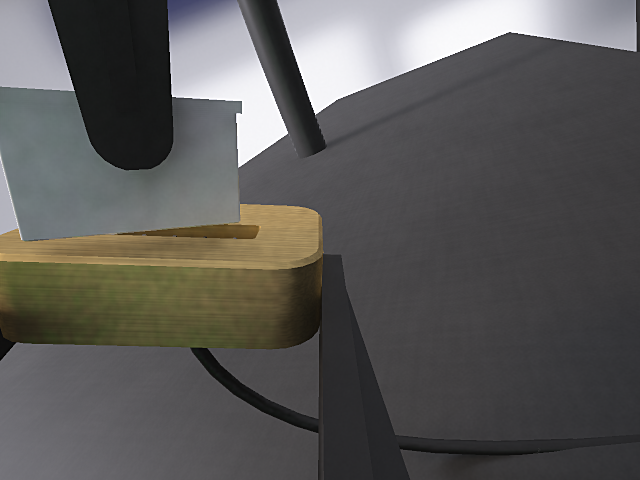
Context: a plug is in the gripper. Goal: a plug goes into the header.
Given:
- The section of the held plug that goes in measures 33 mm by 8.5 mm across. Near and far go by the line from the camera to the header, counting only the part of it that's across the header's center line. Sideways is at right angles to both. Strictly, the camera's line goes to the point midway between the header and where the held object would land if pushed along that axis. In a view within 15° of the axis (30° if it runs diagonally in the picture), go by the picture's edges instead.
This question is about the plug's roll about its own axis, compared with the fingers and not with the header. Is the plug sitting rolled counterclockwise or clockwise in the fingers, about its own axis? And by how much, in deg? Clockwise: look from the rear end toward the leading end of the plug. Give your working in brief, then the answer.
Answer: Across its leading end, its midline runs from [27, 234] to [236, 217]
Square in the fingers, that would run from [27, 234] to [235, 216]
So it's rolled about 1° clockwise
So: 1° clockwise
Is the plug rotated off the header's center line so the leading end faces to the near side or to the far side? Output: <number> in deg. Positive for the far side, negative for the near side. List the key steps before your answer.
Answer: Leading end at [143, 224]
10 mm back along its center line: [136, 168]
If it were straight, that would be at [135, 168]
The difference has a component of 0.0 px to the far side
At about 0.87 px/mm, that's 0.0 / 0.87 = 0.0 mm
Its rear end leans asin(0.0 / 10) = 0° that way
So: 0
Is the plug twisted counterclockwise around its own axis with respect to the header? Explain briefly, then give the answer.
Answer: Across its leading end, its midline runs from [27, 234] to [236, 217]
Matched to the header, that would run from [48, 221] to [236, 228]
So it's rolled about 25° counterclockwise
So: yes
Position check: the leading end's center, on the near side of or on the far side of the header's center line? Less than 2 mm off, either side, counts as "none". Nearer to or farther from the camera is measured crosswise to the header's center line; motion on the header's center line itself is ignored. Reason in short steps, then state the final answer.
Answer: Leading end at [143, 224], header at [173, 229]
Gap along the axis ≈ 2.7 mm
Pushed straight in, it lands at [145, 239]
Its miss has a component of 7.5 px to the near side
Scale that way ≈ 1.6 px/mm
Offset = 7.5 / 1.6 = 4.7 mm
So: near side
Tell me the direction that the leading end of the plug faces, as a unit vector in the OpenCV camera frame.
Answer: [-0.04, 0.94, 0.34]
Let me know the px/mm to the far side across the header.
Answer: 1.5
